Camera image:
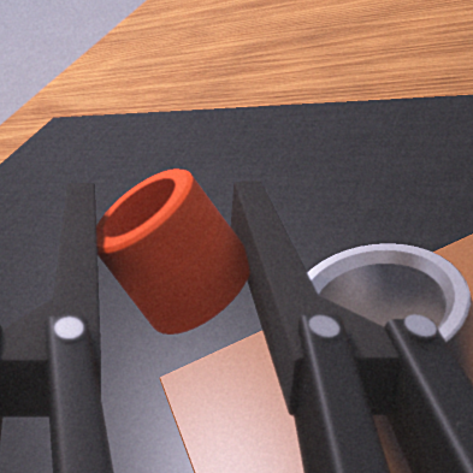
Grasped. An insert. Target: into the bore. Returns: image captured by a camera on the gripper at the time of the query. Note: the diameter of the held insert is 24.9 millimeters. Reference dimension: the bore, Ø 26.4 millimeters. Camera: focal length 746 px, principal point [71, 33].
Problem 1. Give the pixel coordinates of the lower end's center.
[199, 287]

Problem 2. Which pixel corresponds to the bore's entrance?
[374, 297]

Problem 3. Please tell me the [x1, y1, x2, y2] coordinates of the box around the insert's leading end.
[150, 245, 251, 334]

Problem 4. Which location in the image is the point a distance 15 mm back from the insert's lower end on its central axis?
[157, 232]

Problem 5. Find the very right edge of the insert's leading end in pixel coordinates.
[250, 256]

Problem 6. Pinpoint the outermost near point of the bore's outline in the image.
[398, 341]

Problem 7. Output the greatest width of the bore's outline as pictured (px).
134

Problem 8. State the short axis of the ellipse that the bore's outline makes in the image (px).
89

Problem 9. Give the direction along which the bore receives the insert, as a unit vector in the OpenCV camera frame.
[0.38, 0.89, 0.25]

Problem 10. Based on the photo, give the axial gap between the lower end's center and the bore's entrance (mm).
15

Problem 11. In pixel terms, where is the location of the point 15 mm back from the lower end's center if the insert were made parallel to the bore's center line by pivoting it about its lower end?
[174, 228]

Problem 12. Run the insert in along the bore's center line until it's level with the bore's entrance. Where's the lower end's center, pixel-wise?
[224, 345]

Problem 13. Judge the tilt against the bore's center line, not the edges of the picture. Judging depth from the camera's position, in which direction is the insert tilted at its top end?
Away from the camera's position

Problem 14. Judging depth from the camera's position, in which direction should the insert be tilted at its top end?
Toward the camera's position

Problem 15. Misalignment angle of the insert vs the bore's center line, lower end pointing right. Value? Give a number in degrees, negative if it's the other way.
14.2

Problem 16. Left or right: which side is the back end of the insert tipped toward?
Left
